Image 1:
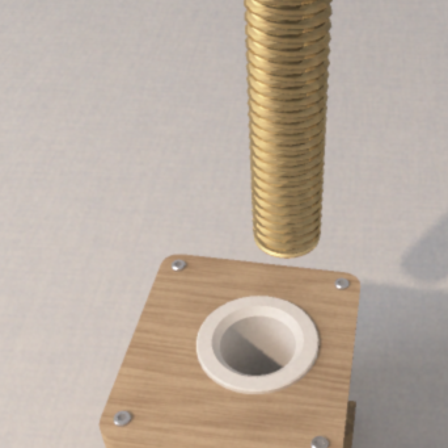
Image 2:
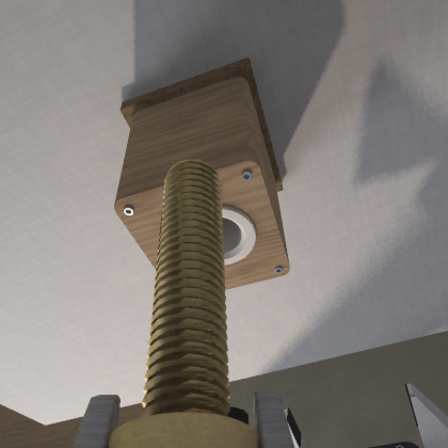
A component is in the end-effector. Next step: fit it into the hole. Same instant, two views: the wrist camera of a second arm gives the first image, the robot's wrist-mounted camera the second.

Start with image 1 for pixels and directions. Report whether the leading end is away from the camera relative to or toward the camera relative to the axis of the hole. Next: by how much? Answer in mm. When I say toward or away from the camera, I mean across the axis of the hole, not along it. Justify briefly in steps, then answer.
Image 1: leading end at [286, 236], hole at [257, 339]
Image 2: leading end at [193, 183], hole at [218, 239]
Let g be the gap along the axis, d the offset away from image 1's camera, and s the offset to the right in image 1
s ≈ 8.5 mm
In image 1 it looks 29.4 mm out along the axis: 0.63 g + 0.77 d - 0.03 s = 29.4
In image 2 it looks -19.2 mm out along the axis: 0.67 g - 0.65 d - 0.36 s = -19.2
Solving: g = 7.4 mm, d = 32.5 mm
So: 32.5 mm away
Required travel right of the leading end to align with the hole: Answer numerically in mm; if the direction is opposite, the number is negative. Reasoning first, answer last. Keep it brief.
Leading end at [286, 236], hole at [257, 339]
Gap along the axis ≈ 7.3 mm
Pushed straight in, it lands at [286, 254]
Its miss has a component of 30.1 px right
Scale that way ≈ 3.55 px/mm
Offset = 30.1 / 3.55 = 8.5 mm
So: -8.5
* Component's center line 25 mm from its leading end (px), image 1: [287, 167]
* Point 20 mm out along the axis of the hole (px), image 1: [255, 288]
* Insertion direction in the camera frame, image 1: [-0.03, 0.70, 0.71]
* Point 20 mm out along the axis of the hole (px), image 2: [218, 273]
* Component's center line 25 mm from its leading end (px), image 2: [191, 231]
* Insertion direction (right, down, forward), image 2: [-0.06, -0.80, 0.60]
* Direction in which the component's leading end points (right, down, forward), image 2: [-0.06, -0.80, 0.60]
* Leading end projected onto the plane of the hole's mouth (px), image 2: [193, 171]
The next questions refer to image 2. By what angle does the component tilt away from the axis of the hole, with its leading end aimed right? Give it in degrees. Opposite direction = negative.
0
